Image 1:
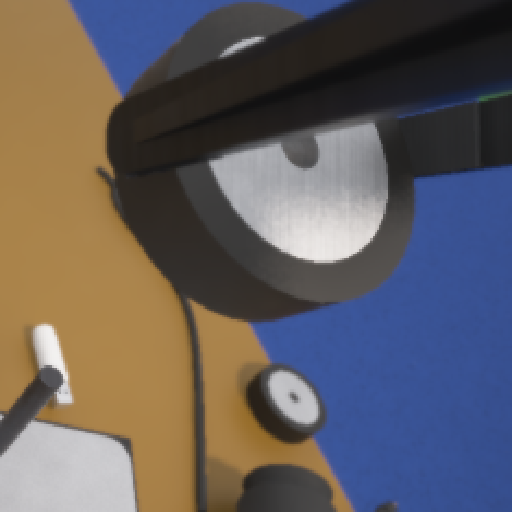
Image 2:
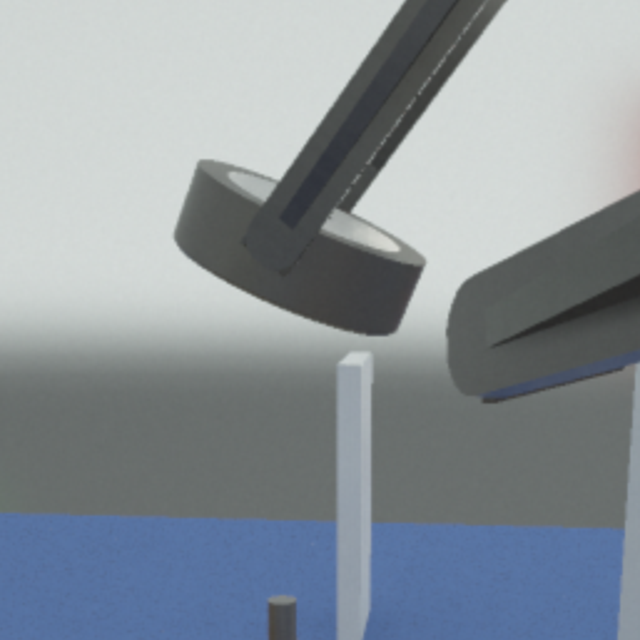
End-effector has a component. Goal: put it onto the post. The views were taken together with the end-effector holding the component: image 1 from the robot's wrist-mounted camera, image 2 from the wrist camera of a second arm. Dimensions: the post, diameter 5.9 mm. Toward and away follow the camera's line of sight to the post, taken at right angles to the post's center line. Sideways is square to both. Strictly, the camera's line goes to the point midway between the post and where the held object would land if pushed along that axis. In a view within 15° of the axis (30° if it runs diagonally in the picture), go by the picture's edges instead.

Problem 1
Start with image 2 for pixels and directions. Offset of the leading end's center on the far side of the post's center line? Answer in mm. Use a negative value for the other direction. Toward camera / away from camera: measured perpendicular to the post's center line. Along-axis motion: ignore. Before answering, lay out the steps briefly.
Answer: Image 2: leading end at (287, 284), post at (282, 599)
Image 1: leading end at (233, 183), post at (52, 376)
Let g be the gap along the axis, d the offset away from image 2's camera, and s the offset to the right in image 2
s ≈ 1.8 mm
In image 2 it looks 61.0 mm out along the axis: 0.96 g + 0.3 d = 61.0
In image 1 it looks 2.8 mm across the axis (right is positive): 0.48 d + 0.88 s = 2.8
Solving: g = 62.8 mm, d = 2.5 mm
Answer: 2.5
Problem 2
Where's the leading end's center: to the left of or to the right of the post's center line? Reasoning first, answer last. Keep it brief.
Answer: Leading end at (287, 284), post at (282, 599)
Gap along the axis ≈ 63.1 mm
Pushed straight on, it lands at (290, 596)
Its miss has a component of 8.9 px to the right
Scale that way ≈ 4.87 px/mm
Offset = 8.9 / 4.87 = 1.8 mm
Answer: right
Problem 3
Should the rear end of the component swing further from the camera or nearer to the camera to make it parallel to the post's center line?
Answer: further
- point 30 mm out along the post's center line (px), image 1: (117, 296)
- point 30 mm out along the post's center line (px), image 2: (280, 455)
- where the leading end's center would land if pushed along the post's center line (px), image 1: (64, 381)
